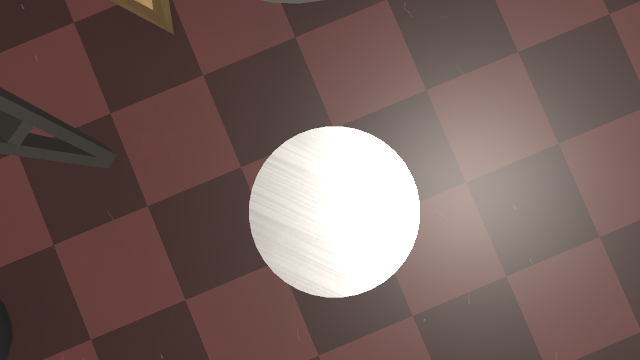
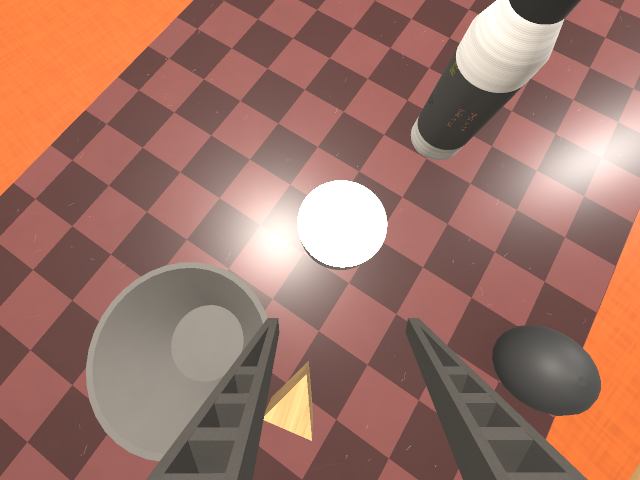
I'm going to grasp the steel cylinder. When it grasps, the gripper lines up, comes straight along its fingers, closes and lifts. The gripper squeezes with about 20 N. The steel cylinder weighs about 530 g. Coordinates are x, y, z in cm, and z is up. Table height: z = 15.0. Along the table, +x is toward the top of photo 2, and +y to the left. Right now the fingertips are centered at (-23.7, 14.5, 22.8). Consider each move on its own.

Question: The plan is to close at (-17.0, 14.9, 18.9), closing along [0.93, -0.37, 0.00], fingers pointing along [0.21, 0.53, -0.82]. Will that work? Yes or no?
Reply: No

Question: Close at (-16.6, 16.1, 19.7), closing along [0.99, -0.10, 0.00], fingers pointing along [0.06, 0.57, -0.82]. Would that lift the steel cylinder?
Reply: No.

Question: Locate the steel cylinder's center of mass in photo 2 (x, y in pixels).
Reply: (340, 226)
